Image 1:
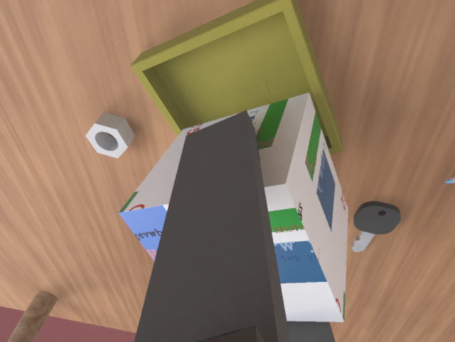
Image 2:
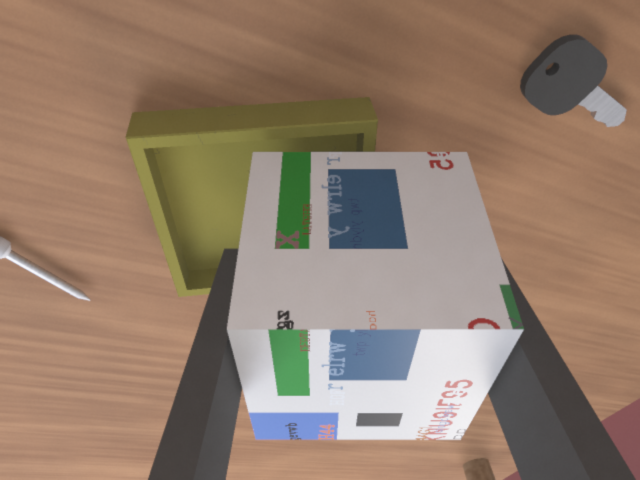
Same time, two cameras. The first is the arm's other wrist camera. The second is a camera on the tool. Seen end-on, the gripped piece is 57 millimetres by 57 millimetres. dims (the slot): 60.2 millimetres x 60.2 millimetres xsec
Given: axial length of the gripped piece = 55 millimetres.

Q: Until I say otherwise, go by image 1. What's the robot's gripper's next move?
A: Tilt the gripped piece's tail end 6° right and 4° farther from the camera, pivoting on its leading end. Shift the gripped piece 16.5 mm left and 22.0 mm closer to the camera. Then push it straight in.

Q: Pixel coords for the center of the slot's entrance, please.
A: x=239, y=110

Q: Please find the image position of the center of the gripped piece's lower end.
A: x=265, y=168

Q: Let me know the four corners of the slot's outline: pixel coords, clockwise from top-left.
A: x=142, y=71, x=282, y=10, x=332, y=147, x=210, y=176

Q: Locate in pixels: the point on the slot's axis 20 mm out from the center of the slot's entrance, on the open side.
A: x=230, y=139

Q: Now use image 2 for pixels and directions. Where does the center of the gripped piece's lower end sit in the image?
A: x=354, y=225

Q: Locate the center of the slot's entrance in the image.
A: x=264, y=221

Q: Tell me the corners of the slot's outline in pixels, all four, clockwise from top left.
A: x=143, y=148, x=364, y=132, x=354, y=274, x=187, y=290

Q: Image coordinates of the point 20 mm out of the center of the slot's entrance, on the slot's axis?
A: x=267, y=268

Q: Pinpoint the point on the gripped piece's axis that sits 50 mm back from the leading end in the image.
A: x=364, y=375

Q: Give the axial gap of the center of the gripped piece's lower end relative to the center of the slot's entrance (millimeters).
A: 7.1 mm

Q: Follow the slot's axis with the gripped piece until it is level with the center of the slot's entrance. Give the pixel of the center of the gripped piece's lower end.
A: x=350, y=210

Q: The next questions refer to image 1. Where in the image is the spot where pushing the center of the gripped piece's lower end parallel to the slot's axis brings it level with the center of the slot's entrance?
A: x=267, y=158
